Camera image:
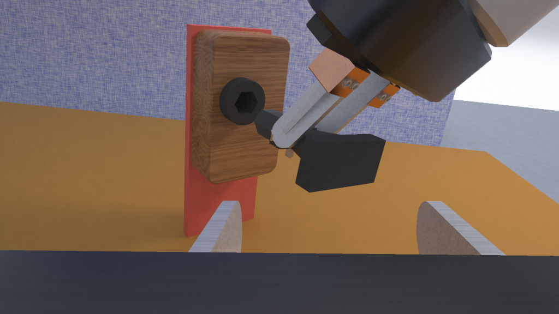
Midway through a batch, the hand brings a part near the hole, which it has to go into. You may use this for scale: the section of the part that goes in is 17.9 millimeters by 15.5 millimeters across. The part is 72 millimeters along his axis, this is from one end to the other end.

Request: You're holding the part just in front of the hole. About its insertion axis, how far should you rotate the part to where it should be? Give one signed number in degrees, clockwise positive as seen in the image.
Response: -6°
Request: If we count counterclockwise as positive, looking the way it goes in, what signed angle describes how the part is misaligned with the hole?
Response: -6°
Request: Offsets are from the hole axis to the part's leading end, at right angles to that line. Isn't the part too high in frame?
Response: No
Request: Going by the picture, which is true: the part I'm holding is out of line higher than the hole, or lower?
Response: lower
